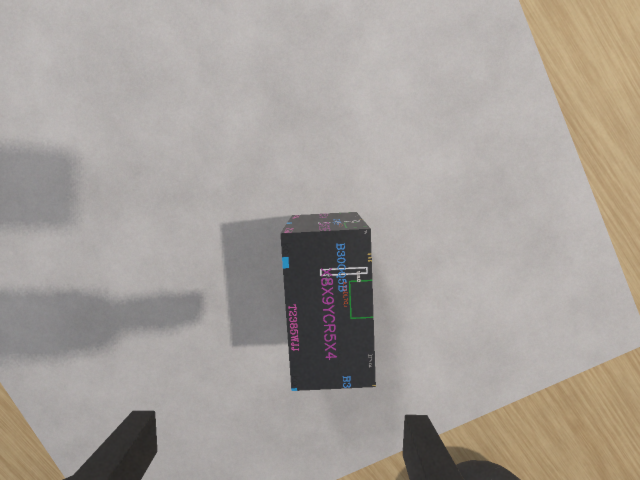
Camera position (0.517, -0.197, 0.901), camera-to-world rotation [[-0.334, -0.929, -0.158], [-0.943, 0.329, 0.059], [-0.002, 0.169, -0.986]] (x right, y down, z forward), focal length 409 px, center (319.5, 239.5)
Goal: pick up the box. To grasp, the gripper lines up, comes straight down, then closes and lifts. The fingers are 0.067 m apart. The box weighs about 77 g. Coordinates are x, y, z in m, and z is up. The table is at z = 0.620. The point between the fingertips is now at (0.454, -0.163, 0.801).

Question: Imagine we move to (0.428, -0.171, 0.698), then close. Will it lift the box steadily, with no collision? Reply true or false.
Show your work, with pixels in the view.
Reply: Open fingertips: (267, 346) and (394, 347)
Their height above the table: 0.078 m
Way in: clear.
The fingers overlap it by 0.004 m from their tips.
Width at the pads: 0.045 m
Once gripped, the pads press on it head-on.
Weight: about 77 g
Center of mass: (328, 289), 0.021 m horizontally from the middle of where it's gripped
The pads can hold that.
Answer: true
